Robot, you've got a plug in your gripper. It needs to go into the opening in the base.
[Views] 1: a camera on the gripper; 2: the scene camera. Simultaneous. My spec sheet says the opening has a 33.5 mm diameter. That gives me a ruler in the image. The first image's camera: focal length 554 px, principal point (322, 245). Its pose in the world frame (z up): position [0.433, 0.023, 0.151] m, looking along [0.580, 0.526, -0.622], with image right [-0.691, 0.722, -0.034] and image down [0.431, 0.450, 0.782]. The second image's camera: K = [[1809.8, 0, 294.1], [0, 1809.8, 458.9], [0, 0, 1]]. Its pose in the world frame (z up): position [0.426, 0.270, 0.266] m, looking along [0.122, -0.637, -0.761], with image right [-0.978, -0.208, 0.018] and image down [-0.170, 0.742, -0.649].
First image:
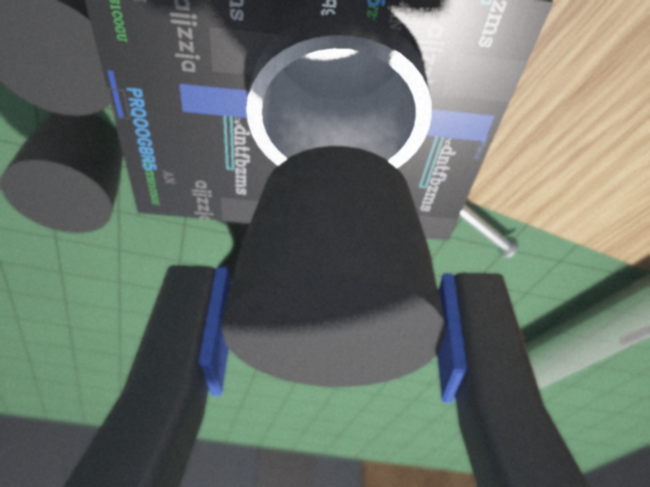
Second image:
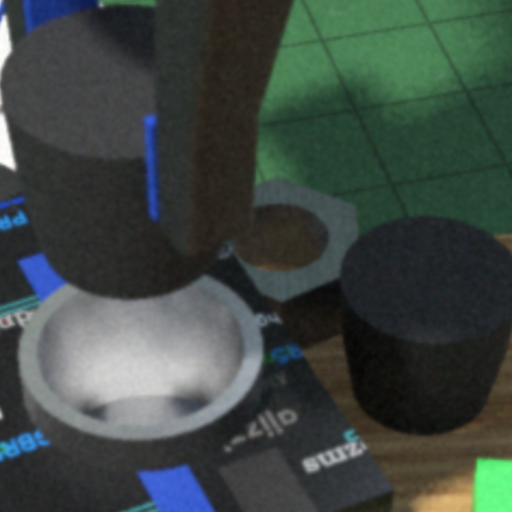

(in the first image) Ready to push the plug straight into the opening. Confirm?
Yes. It's lined up and straight, so slide it straight in.
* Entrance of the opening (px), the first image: (338, 119)
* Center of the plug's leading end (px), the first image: (336, 201)
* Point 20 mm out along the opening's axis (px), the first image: (336, 185)
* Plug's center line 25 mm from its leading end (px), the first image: (333, 315)
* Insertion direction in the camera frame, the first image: [0.03, -0.78, 0.62]
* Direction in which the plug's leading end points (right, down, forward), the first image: [0.04, -0.78, 0.63]
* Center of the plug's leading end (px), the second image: (133, 236)
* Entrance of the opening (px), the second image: (141, 347)
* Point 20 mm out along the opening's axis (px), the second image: (134, 256)
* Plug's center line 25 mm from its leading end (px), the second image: (124, 103)
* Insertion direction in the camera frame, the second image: [-0.02, 0.65, 0.76]
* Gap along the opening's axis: 24.3 mm
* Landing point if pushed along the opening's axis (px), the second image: (140, 347)
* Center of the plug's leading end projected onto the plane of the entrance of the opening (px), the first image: (338, 119)
